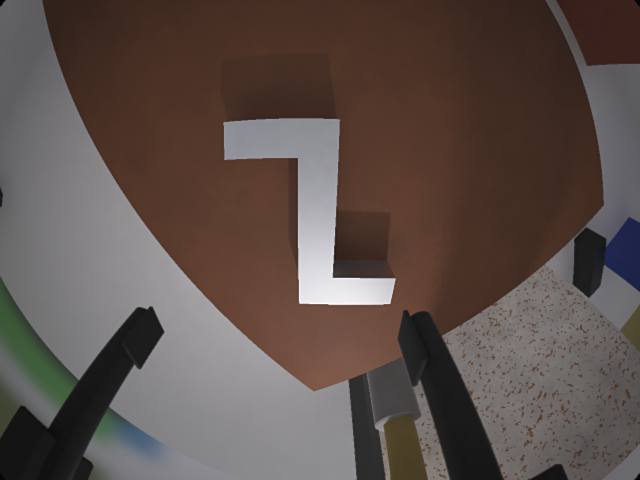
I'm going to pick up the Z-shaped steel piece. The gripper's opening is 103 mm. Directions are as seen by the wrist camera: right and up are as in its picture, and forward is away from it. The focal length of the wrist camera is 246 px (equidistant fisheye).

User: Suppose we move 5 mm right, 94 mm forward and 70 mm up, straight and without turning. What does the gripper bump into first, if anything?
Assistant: Nothing

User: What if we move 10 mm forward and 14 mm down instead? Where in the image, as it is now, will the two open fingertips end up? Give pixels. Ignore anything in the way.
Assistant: (174, 340) and (390, 346)

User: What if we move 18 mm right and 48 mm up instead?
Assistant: (187, 209) and (443, 200)
